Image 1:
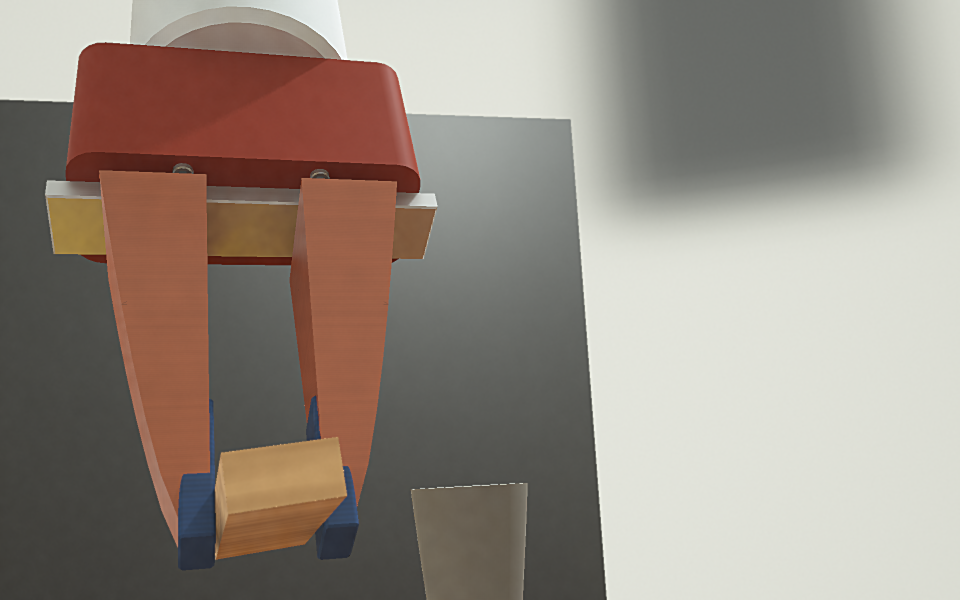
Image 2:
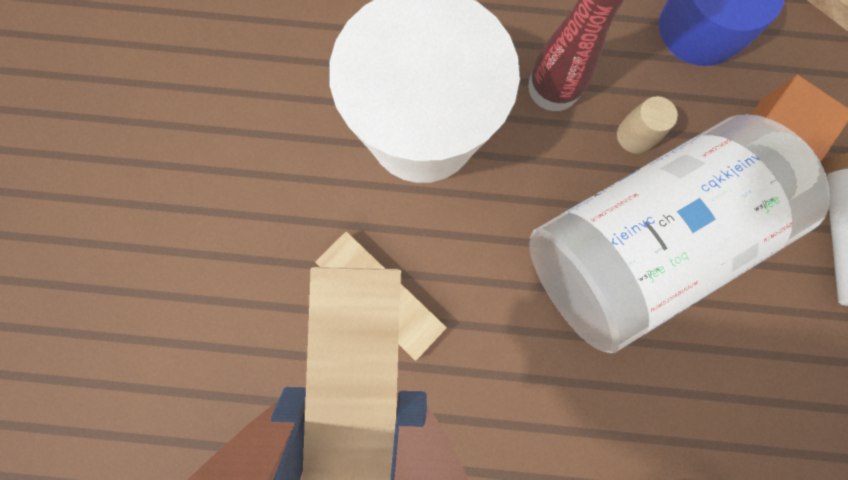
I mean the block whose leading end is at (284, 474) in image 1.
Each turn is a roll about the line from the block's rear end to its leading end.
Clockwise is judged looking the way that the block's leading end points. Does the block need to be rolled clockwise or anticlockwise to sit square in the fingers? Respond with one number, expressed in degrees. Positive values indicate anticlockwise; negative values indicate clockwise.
+5.6

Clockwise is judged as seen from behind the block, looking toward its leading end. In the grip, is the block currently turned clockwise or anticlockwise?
clockwise

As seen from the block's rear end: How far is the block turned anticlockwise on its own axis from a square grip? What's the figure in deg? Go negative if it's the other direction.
-5.6
